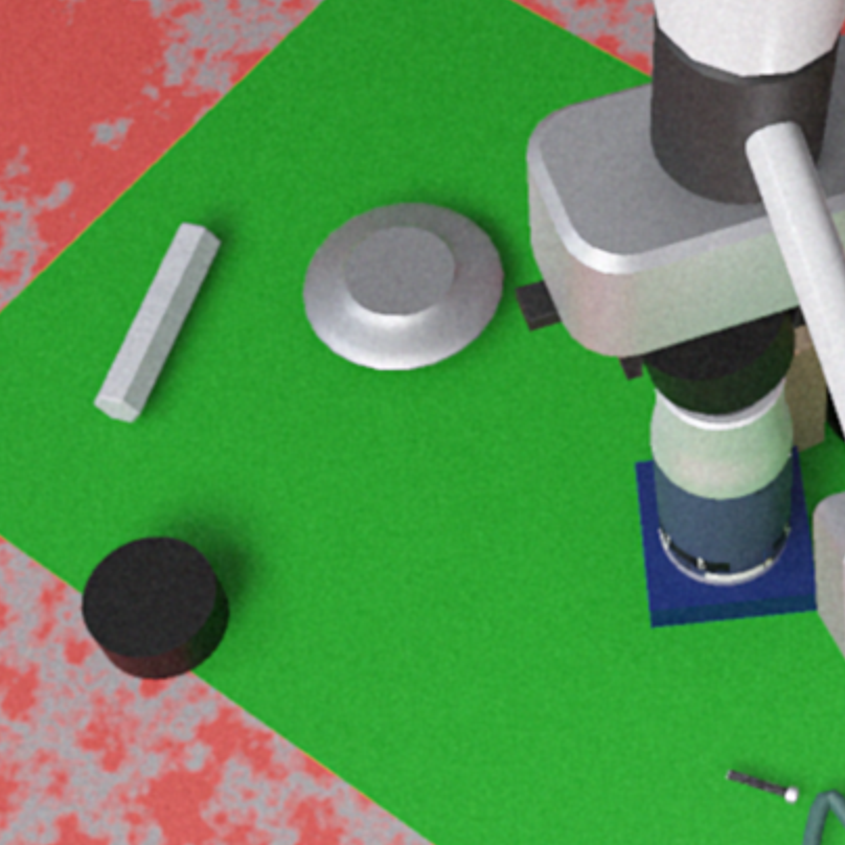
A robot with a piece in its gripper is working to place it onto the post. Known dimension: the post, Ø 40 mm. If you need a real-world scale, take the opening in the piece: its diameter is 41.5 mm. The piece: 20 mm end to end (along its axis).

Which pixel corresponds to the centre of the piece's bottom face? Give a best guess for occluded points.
[720, 348]
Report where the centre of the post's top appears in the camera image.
[719, 370]
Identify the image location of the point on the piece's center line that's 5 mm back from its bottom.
[717, 340]
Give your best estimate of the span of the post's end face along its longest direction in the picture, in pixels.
125 px
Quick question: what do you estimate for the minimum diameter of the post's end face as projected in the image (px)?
106 px
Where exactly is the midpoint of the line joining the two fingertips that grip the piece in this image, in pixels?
[715, 346]
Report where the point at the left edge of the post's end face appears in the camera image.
[657, 372]
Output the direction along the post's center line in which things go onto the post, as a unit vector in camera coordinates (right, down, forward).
[0.01, 0.47, 0.88]
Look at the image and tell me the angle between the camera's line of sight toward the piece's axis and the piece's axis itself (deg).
34°
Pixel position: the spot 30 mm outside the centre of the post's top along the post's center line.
[718, 317]
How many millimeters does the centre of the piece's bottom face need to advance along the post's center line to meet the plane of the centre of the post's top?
12 mm
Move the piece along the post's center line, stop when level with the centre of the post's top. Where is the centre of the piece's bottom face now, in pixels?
[721, 369]
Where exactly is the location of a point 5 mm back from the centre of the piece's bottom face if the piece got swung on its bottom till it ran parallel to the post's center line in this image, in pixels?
[720, 339]
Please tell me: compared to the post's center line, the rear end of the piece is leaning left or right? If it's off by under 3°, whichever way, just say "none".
Left
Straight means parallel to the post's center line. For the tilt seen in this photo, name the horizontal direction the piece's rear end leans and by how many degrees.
Left, 10°
